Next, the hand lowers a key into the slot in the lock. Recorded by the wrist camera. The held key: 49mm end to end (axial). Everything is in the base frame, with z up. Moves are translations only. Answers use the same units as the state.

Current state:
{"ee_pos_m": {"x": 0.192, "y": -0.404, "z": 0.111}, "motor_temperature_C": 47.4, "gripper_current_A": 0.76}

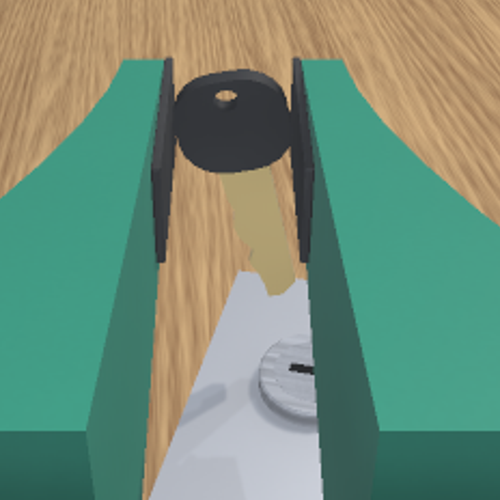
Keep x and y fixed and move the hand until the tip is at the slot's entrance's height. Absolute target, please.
{"x": 0.192, "y": -0.404, "z": 0.098}

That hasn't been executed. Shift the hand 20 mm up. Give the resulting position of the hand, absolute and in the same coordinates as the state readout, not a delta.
{"x": 0.192, "y": -0.404, "z": 0.131}
